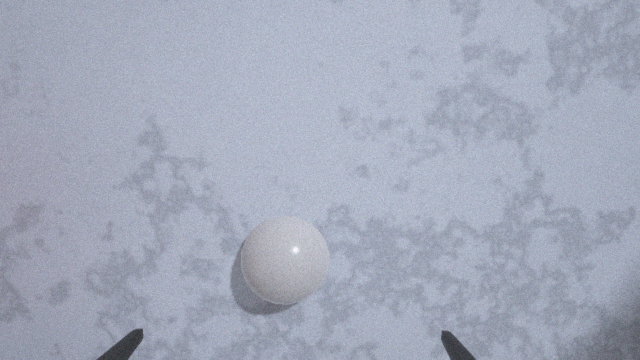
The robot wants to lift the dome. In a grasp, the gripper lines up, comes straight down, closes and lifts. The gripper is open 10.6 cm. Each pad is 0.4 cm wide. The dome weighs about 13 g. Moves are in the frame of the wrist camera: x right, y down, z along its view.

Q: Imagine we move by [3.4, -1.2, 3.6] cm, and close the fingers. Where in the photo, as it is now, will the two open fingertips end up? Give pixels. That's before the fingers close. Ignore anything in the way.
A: [256, 272] and [487, 273]

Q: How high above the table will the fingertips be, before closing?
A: 1.5 cm

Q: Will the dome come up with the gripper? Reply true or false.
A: false
